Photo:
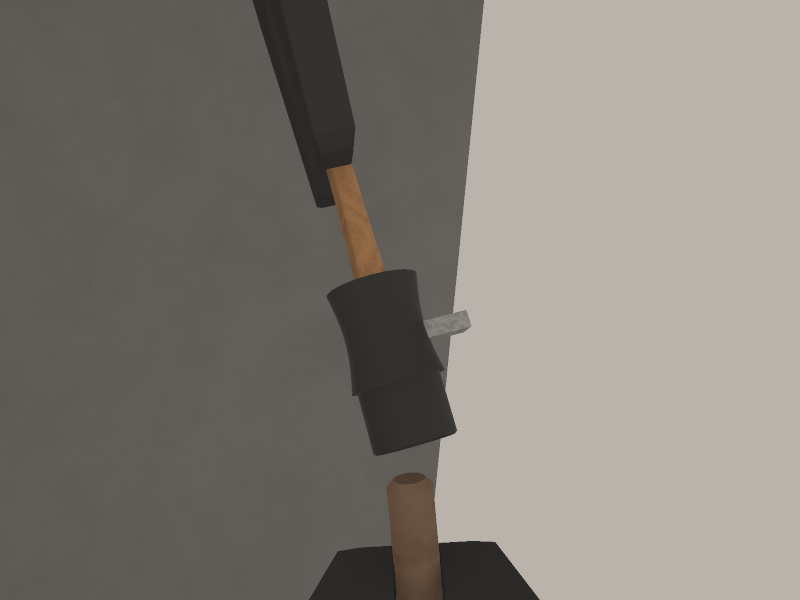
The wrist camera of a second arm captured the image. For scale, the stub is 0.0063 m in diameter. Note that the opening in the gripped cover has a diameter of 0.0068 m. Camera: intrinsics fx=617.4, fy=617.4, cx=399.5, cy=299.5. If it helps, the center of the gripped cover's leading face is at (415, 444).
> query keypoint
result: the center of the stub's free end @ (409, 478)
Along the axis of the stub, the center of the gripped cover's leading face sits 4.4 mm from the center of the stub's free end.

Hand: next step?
Swing the gripped cover's back end 11 degrees right and 15 degrees to the near side, pivoting on its leading end. Shift the gripped cover 1 mm left. Then slide it straight on.
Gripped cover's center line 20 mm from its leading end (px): (376, 304)
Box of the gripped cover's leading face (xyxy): [373, 432, 457, 456]
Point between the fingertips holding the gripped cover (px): (335, 180)
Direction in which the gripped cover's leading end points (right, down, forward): [0.27, 0.94, -0.19]
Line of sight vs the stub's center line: 70 degrees
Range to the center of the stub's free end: 8.7 cm
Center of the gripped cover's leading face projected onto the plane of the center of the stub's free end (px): (418, 476)
